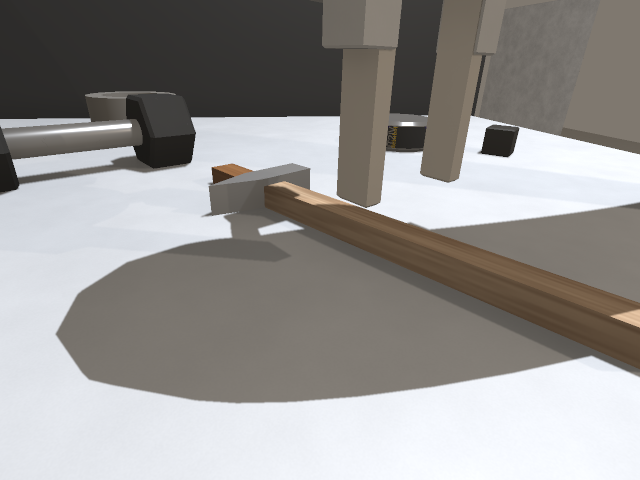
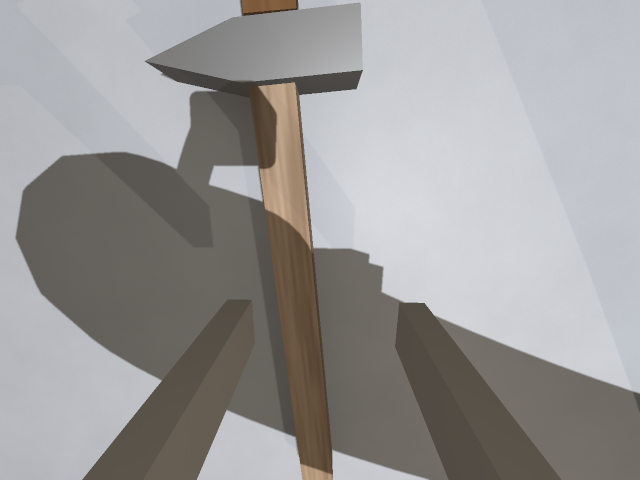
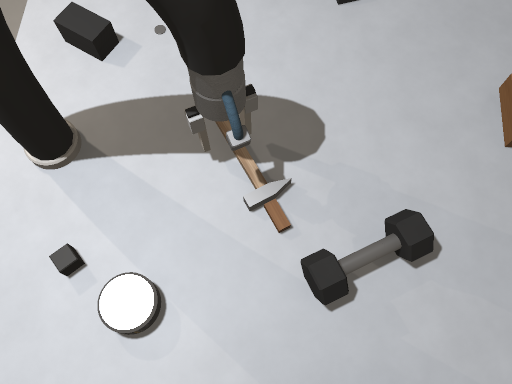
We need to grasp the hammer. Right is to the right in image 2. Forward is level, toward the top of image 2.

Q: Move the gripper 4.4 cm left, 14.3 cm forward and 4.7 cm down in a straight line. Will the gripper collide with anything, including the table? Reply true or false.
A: true
